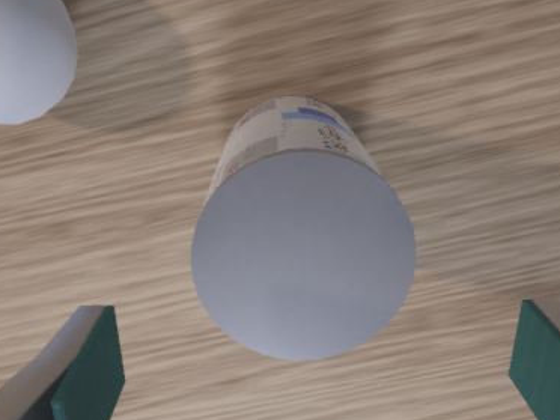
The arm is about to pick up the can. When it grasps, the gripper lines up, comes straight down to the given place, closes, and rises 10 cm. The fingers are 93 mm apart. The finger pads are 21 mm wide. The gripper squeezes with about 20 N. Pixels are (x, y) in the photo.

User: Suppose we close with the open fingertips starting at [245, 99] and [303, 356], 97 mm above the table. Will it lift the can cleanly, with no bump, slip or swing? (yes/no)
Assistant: yes
